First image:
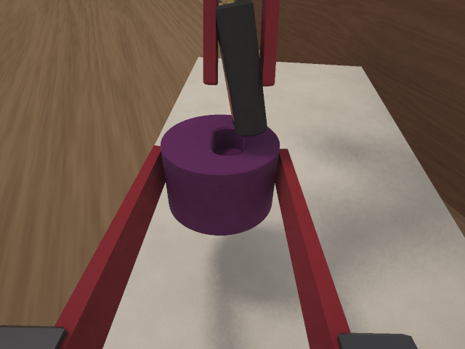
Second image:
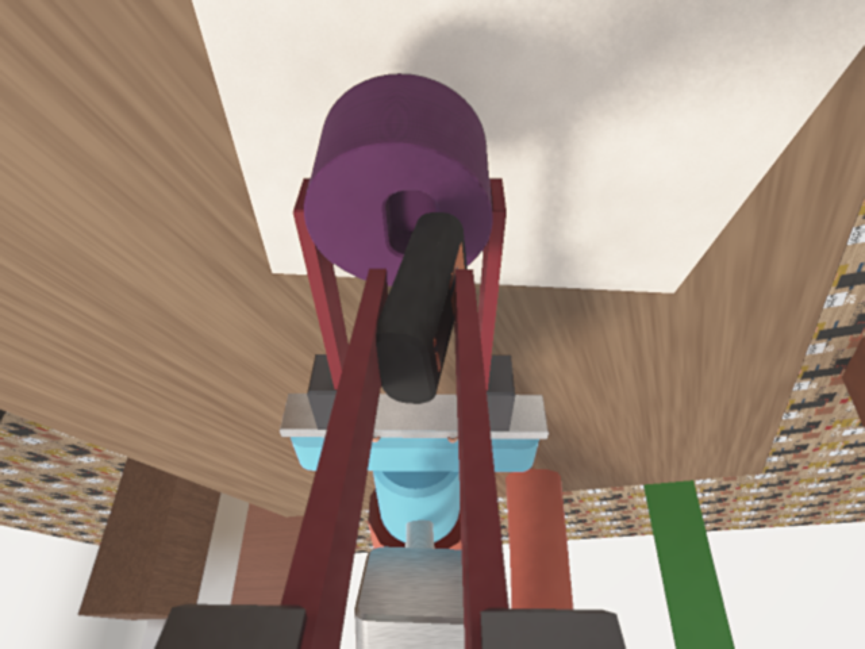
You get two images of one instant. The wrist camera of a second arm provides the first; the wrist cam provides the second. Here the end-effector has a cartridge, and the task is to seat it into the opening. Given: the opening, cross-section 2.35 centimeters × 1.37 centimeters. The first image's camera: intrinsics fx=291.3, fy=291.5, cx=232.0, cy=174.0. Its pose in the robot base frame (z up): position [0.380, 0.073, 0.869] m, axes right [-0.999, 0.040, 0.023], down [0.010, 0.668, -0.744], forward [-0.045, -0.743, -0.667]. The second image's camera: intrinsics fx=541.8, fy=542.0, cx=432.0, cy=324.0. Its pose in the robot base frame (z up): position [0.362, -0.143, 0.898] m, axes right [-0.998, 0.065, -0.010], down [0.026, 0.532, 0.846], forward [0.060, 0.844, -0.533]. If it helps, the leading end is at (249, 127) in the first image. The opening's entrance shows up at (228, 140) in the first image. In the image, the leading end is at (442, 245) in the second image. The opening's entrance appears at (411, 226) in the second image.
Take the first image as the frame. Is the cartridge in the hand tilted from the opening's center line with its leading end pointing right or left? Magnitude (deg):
11° right
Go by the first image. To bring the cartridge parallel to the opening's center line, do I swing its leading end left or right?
Left
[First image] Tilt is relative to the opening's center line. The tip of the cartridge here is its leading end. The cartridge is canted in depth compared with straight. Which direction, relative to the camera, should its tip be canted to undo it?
Away from the camera
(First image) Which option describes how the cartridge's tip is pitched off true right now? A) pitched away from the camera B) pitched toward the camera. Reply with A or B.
B
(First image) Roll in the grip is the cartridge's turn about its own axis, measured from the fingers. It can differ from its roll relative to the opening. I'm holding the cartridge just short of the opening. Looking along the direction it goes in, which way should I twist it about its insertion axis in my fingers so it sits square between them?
Clockwise
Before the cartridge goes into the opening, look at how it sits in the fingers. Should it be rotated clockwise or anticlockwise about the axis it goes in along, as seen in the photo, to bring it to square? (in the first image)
It should be rotated clockwise.
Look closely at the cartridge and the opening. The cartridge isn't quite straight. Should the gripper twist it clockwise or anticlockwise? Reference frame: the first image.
clockwise
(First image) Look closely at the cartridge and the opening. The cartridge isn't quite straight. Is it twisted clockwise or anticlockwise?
anticlockwise
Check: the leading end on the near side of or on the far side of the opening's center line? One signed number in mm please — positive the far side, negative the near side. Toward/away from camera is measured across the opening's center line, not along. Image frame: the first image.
-0.5
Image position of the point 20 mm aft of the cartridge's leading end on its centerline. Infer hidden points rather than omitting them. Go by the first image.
(242, 78)
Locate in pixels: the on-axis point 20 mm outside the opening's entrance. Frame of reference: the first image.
(229, 95)
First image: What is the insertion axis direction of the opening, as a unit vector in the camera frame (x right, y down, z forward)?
[-0.02, 0.81, 0.59]
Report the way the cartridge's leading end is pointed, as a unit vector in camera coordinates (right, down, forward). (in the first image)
[0.16, 0.86, 0.48]
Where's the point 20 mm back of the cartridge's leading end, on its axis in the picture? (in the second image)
(427, 294)
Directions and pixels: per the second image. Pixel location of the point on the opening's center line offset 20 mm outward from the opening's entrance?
(408, 280)
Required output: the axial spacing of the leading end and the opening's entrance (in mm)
6.8
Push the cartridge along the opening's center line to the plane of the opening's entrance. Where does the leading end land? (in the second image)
(443, 228)
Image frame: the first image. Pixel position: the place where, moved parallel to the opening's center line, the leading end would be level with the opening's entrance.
(248, 141)
